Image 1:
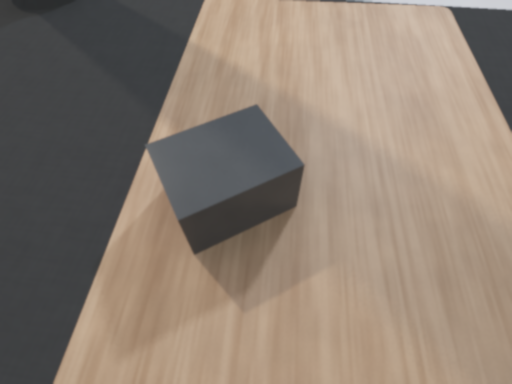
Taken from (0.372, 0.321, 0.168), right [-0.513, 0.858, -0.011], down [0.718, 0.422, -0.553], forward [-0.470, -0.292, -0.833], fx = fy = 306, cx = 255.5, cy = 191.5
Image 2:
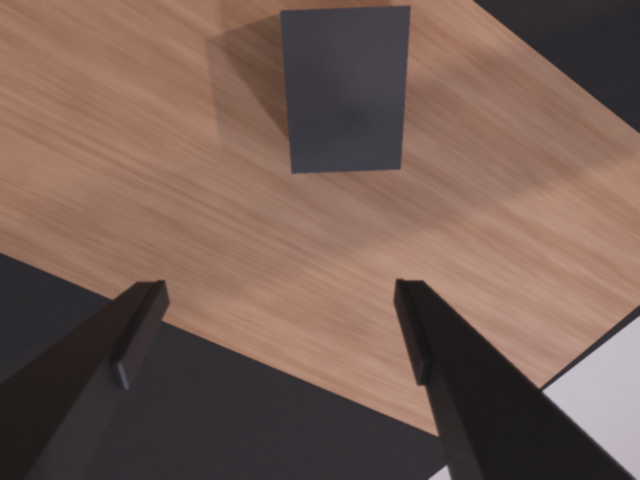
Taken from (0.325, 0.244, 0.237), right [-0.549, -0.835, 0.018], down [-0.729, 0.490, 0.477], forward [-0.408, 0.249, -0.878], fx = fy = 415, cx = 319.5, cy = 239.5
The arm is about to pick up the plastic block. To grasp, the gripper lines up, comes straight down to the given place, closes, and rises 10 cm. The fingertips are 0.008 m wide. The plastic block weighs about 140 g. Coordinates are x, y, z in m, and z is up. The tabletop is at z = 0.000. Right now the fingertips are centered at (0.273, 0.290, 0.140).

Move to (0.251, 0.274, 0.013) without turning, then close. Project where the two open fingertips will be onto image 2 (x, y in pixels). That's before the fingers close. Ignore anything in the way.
(284, 172) and (397, 172)

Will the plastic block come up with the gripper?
No.

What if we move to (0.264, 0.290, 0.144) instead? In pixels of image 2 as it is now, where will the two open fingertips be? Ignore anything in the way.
(185, 323) and (412, 321)

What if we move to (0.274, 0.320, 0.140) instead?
(91, 335) and (304, 333)

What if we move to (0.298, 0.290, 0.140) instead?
(97, 224) and (346, 223)

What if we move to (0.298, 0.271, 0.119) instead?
(179, 160) and (397, 160)
